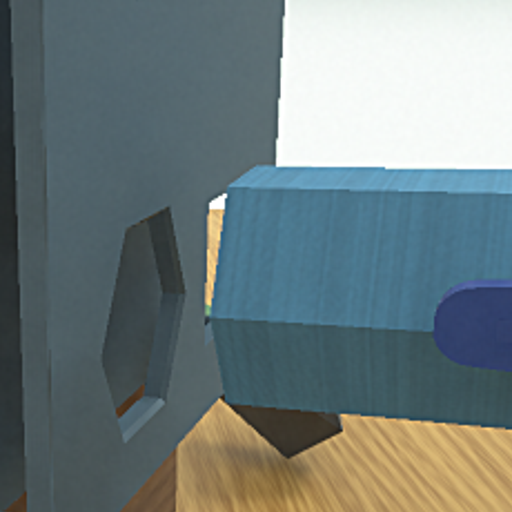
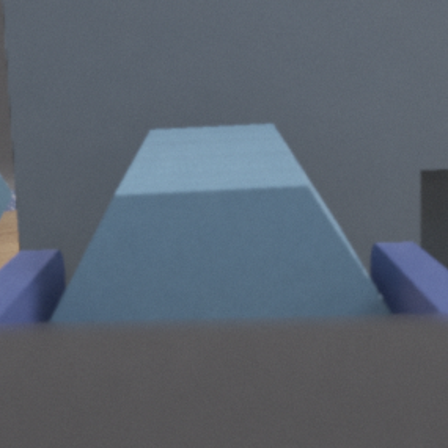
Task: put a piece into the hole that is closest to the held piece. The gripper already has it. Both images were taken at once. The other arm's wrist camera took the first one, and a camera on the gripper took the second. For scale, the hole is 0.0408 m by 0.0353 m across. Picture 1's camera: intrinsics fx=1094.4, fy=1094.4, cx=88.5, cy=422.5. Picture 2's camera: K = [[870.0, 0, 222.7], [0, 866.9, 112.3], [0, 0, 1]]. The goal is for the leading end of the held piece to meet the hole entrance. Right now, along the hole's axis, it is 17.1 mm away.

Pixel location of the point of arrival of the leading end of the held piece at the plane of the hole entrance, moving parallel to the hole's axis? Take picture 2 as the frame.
(219,204)

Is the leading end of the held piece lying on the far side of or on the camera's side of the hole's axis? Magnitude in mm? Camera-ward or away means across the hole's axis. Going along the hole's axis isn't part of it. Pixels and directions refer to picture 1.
camera's side, 4.8 mm

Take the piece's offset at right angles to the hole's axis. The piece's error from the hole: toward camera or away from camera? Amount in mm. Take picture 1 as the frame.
Toward camera, 4.8 mm.

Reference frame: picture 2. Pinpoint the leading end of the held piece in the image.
(217,229)

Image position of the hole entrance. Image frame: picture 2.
(233,252)

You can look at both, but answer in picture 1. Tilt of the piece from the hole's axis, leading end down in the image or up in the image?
down

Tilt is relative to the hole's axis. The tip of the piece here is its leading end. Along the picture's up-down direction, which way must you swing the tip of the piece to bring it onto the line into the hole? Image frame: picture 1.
Upward

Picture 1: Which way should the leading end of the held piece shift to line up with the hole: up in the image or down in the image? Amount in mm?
down, 8.3 mm

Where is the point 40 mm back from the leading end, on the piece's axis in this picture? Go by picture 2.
(218,309)

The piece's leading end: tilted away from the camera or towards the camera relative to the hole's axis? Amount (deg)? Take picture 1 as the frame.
towards, 1 degree

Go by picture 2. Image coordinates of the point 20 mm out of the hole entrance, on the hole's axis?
(232,289)

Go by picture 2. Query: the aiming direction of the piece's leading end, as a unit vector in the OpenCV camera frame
[-0.01, -0.11, 0.99]

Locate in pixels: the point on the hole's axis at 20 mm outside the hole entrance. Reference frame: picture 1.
(259,335)

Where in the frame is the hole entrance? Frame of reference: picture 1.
(147,323)

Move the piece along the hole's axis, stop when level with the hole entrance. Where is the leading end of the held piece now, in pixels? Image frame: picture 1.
(143,273)

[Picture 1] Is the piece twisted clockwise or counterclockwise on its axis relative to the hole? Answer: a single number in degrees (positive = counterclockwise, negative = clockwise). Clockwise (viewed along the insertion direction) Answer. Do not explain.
1

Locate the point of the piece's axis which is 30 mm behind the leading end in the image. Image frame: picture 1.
(432,293)

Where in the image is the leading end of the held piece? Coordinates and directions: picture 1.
(241,282)

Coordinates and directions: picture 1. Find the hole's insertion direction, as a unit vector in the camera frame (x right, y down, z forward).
[-0.92, -0.14, 0.36]

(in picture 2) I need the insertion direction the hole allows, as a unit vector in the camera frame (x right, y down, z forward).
[0.02, -0.14, 0.99]
